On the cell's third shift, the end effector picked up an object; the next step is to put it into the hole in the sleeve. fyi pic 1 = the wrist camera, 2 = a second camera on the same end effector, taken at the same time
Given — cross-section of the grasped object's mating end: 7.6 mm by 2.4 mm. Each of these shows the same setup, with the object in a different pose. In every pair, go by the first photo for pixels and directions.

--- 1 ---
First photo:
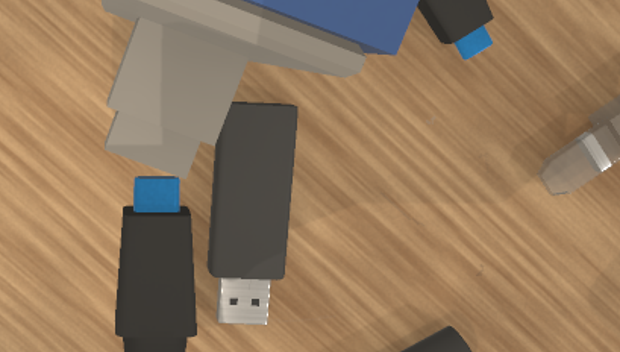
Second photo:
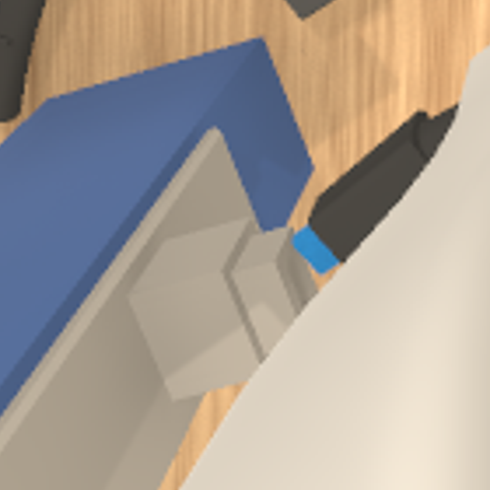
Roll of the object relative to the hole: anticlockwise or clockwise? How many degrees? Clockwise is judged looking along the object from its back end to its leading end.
0°
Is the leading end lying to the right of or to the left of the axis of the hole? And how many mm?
2.9 mm right
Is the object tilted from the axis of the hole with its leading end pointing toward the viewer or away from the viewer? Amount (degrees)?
4° toward
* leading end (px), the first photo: (156, 177)
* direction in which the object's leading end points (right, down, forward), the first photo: [0.00, -0.98, -0.20]
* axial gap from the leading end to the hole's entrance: 2.0 mm

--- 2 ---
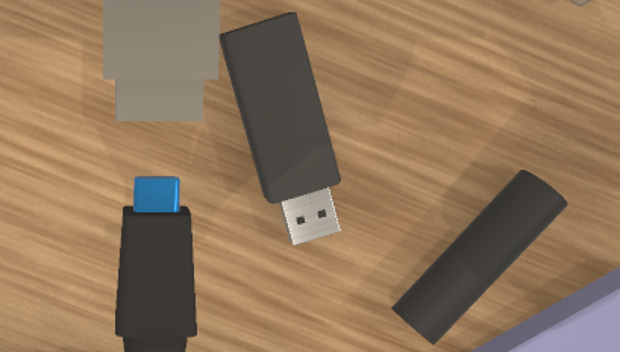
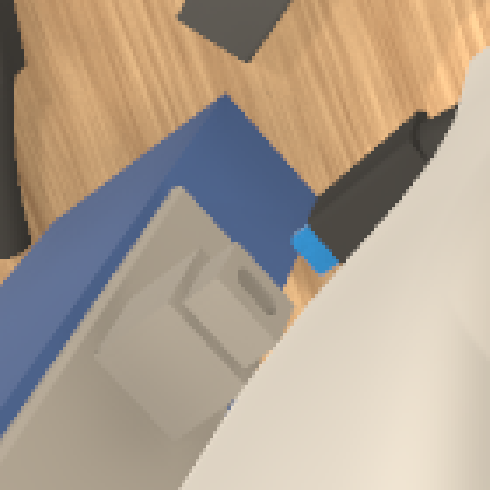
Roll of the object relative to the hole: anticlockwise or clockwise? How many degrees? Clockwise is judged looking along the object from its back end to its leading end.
0°
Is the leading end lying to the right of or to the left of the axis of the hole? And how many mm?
0.0 mm
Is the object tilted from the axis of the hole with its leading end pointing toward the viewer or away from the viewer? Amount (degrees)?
0°
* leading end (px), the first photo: (156, 177)
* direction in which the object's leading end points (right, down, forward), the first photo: [0.00, -0.98, -0.20]
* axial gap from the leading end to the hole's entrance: 9.9 mm

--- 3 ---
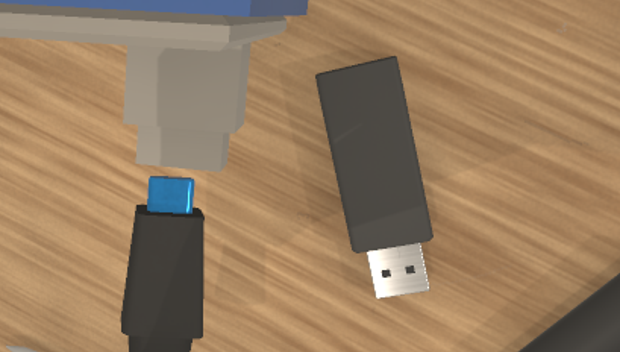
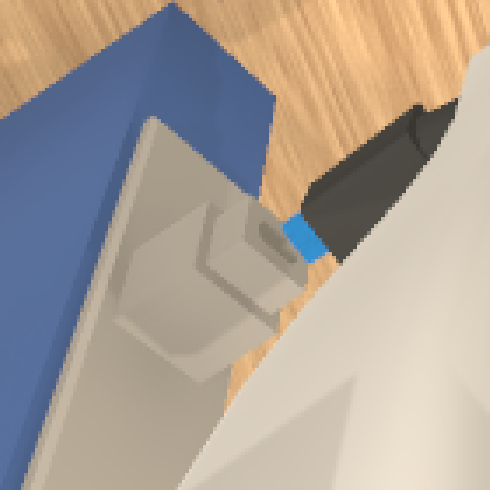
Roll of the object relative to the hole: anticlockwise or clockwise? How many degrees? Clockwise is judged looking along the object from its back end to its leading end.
15° clockwise
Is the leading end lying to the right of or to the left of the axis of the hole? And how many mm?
1.5 mm left
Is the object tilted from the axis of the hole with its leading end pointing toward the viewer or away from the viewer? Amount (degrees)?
1° away
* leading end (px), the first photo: (171, 177)
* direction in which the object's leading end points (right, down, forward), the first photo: [0.06, -0.98, -0.20]
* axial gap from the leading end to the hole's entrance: 2.4 mm

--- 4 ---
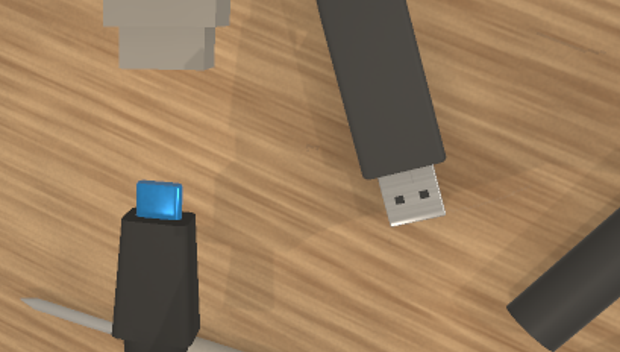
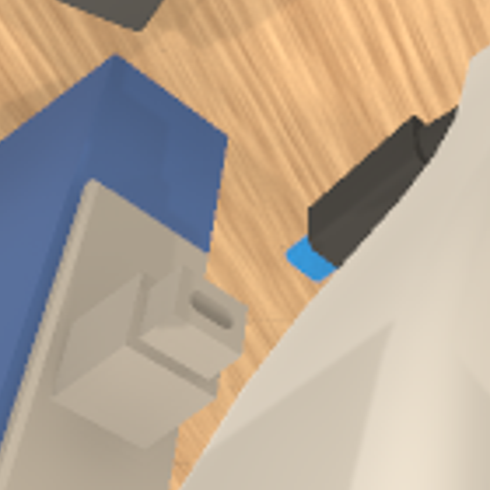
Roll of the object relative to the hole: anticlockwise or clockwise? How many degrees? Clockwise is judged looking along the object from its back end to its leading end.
0°
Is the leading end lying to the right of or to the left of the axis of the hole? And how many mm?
1.0 mm left
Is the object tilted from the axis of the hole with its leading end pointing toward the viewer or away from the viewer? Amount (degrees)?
4° toward
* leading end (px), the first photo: (159, 183)
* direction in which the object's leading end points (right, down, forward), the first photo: [0.00, -0.96, -0.27]
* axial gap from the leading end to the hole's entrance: 18.2 mm

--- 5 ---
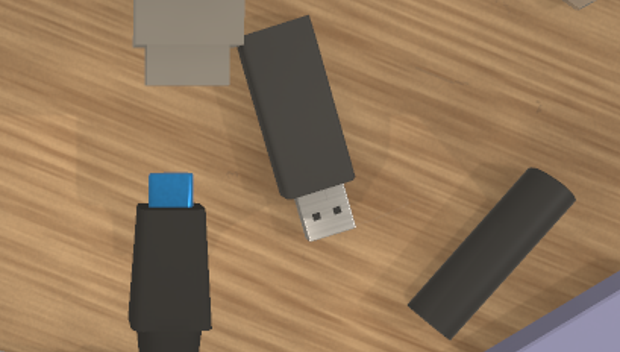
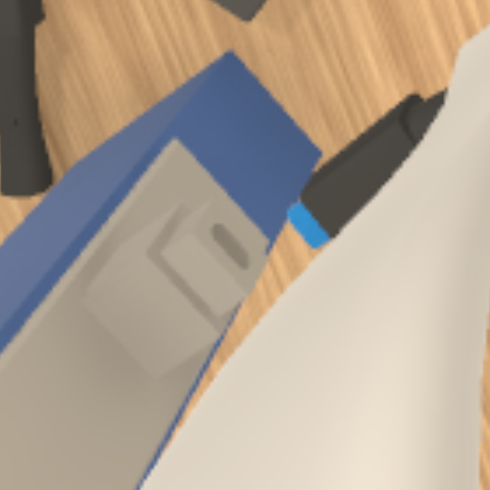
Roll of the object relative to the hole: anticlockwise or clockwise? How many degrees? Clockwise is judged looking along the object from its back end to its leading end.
3° clockwise
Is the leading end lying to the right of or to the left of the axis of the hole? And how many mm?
2.3 mm left
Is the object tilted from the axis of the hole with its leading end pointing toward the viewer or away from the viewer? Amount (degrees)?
1° toward
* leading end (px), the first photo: (171, 173)
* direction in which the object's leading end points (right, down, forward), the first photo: [0.00, -0.99, -0.13]
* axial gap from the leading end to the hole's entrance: 14.7 mm

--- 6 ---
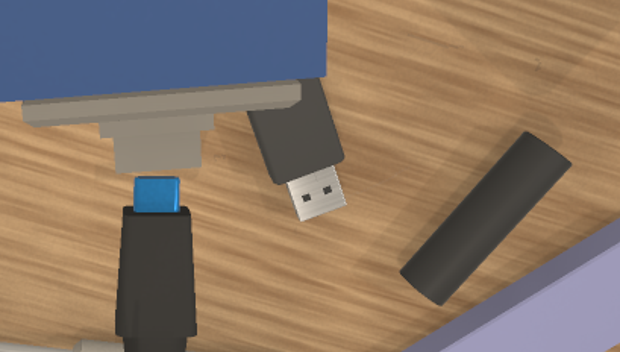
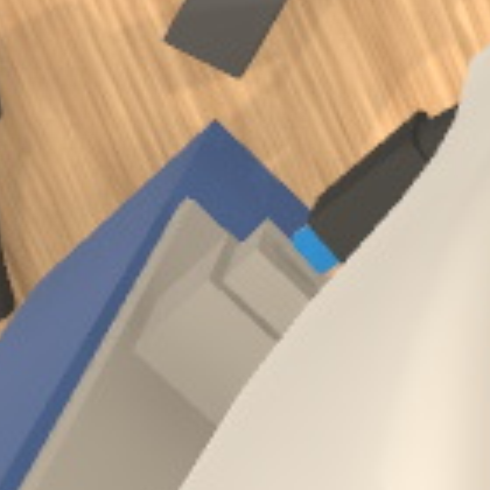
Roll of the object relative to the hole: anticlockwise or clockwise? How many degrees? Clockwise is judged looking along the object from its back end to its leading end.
0°
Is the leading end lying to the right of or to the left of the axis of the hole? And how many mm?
0.2 mm left
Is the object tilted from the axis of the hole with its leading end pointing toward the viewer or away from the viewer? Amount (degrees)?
8° away
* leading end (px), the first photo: (156, 177)
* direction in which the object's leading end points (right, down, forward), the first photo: [0.00, -0.98, -0.20]
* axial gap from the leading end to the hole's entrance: 2.5 mm
